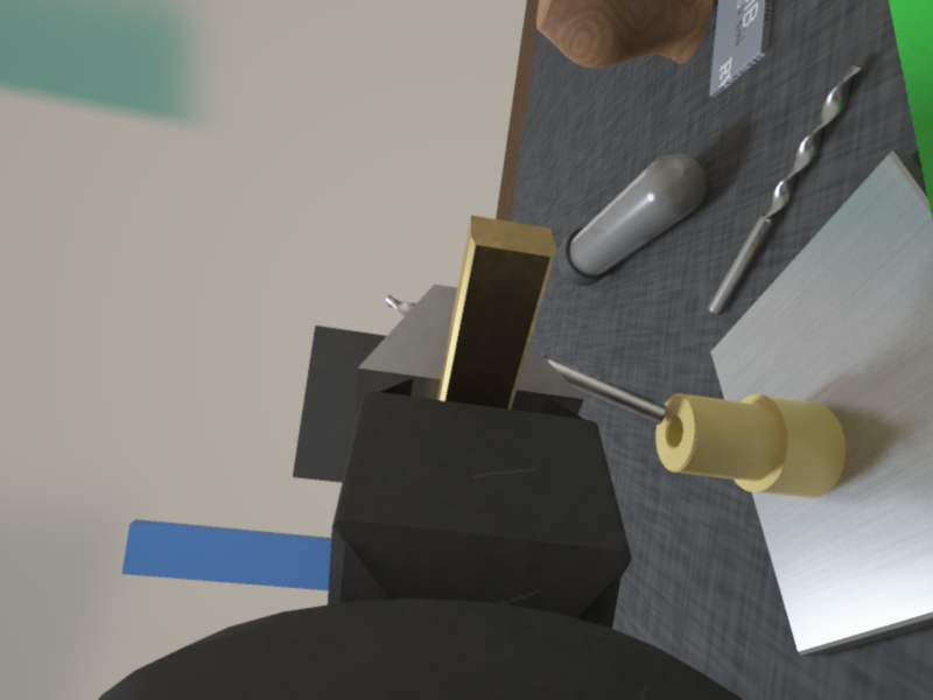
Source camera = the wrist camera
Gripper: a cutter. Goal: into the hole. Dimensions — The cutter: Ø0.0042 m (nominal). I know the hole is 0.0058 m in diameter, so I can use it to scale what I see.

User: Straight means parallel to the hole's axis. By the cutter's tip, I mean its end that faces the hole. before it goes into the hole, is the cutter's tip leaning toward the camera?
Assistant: yes

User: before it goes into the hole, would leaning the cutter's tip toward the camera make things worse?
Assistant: yes

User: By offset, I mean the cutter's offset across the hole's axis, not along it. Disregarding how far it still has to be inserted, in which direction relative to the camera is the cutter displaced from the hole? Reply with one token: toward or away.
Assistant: away

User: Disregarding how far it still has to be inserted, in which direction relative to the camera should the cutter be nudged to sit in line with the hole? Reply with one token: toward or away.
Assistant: toward

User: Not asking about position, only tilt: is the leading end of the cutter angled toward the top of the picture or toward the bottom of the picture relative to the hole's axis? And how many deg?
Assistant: 16 degrees down

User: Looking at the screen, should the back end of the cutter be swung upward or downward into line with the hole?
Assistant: downward
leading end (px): (664, 416)
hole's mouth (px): (674, 432)
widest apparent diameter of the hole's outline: 31 px
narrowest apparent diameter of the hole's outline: 16 px
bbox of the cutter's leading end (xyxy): [660, 408, 667, 424]
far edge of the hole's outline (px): (666, 430)
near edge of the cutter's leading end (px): (665, 415)
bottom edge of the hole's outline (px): (672, 447)
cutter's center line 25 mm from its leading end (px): (545, 366)
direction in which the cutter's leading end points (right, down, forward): [0.89, 0.38, -0.26]
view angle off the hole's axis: 61 degrees
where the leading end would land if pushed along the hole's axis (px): (668, 416)
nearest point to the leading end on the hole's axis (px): (669, 431)
